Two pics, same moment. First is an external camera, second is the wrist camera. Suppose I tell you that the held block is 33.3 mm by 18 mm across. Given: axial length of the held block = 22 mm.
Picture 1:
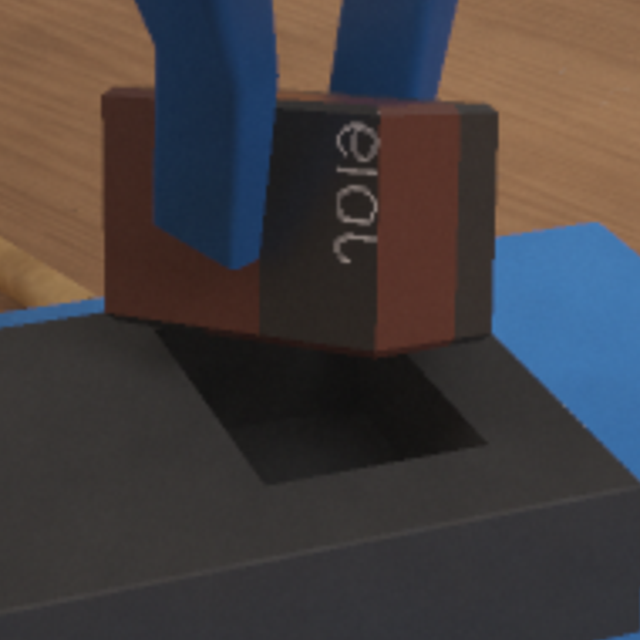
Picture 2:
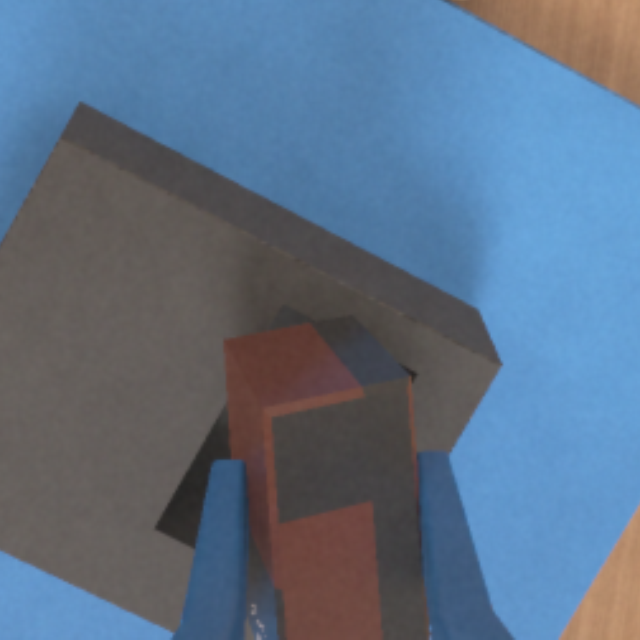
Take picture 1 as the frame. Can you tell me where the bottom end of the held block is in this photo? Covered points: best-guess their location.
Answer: (297, 331)

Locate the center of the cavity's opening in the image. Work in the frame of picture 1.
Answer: (313, 384)

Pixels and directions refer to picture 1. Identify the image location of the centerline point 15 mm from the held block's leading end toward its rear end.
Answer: (298, 172)

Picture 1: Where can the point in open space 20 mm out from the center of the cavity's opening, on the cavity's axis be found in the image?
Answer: (303, 186)

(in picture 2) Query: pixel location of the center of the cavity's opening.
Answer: (285, 451)

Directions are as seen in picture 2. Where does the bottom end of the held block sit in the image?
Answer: (296, 450)

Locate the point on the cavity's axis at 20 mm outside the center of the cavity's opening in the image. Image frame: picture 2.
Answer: (291, 561)

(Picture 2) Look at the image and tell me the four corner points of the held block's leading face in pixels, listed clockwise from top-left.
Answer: (228, 342), (345, 319), (362, 556), (244, 588)

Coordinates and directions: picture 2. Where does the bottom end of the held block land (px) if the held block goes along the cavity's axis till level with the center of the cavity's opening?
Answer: (294, 430)

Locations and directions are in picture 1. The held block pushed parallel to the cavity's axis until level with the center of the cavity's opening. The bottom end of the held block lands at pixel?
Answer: (299, 371)

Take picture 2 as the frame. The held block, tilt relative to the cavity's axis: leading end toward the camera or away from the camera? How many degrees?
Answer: 7.9° away

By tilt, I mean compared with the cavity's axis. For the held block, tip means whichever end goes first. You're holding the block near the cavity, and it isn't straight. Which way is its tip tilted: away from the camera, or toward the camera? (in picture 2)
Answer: away

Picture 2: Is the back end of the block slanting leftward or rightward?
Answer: It slants rightward.

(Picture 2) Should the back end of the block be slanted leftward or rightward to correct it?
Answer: It should be slanted leftward.

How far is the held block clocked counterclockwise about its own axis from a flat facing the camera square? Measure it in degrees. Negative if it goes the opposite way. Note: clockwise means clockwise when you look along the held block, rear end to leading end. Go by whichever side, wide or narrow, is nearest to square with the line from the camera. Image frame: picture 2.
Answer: -25.9

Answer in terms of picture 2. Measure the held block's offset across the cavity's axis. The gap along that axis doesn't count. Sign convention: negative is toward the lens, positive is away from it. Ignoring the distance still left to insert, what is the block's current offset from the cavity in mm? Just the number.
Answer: -2.9

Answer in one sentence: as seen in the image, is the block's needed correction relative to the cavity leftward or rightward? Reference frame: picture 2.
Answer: Its needed correction is leftward.

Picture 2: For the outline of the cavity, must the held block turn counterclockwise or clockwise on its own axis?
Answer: Clockwise

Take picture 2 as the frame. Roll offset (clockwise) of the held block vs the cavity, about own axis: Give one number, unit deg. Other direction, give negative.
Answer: -32.1

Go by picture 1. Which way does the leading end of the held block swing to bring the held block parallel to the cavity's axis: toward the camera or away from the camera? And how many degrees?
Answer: 16.0° away

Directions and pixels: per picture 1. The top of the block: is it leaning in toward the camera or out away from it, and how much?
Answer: Out away from the camera, 16.0 degrees
